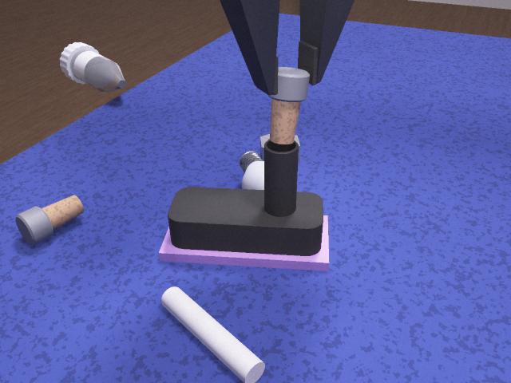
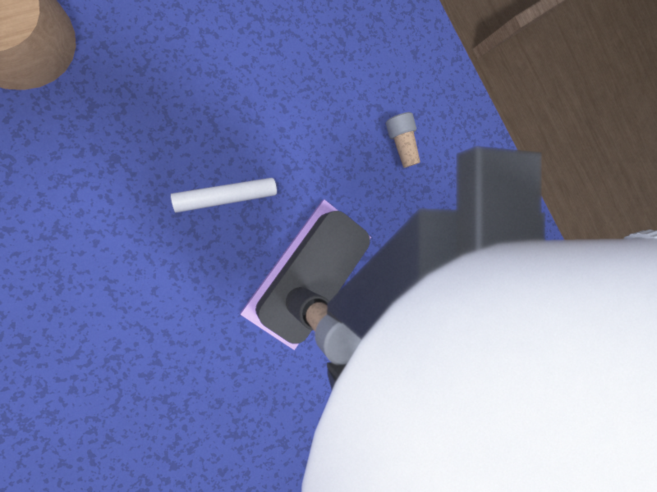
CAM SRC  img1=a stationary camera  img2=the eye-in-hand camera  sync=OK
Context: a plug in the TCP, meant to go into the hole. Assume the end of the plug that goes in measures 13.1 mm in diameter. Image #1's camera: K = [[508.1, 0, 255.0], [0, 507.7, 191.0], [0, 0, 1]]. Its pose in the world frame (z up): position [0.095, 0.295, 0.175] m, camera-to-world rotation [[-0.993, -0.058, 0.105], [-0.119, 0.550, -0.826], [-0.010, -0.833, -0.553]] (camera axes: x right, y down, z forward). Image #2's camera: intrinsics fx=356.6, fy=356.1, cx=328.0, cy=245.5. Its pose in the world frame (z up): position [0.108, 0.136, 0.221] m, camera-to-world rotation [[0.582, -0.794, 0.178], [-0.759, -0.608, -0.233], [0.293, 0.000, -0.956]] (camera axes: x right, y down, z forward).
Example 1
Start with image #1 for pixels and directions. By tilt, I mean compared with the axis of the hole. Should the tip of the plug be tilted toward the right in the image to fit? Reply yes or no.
yes
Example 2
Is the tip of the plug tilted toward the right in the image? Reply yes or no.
no
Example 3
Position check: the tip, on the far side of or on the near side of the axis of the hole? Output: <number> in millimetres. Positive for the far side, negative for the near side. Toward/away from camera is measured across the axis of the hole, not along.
-0.2
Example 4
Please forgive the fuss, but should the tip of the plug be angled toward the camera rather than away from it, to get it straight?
No
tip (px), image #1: [281, 140]
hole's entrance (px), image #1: [281, 144]
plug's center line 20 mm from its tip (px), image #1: [286, 98]
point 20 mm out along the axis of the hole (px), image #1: [282, 105]
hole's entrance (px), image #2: [316, 313]
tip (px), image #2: [317, 314]
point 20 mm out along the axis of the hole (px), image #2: [329, 322]
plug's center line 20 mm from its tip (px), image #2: [334, 330]
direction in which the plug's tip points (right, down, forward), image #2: [-0.37, -0.16, 0.91]
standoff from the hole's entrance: 2.5 mm
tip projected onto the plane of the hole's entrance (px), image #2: [316, 313]
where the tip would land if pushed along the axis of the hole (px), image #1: [281, 145]
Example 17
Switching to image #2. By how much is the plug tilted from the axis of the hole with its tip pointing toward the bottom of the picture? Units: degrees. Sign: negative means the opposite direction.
-9
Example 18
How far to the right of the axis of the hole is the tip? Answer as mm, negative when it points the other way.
-0.2
